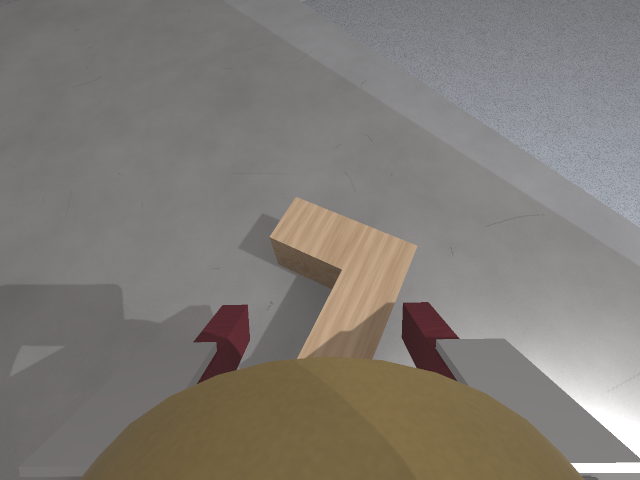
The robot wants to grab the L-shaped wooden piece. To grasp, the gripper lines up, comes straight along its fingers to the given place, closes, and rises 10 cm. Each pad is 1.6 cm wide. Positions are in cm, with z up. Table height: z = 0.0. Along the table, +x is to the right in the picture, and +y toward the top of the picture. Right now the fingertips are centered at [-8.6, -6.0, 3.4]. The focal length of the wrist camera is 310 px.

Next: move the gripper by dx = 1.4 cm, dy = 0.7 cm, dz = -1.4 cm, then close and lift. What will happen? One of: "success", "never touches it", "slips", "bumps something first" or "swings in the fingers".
success

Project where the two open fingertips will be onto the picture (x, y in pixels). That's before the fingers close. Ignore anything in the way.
[287, 313] and [422, 311]

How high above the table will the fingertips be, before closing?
2.0 cm
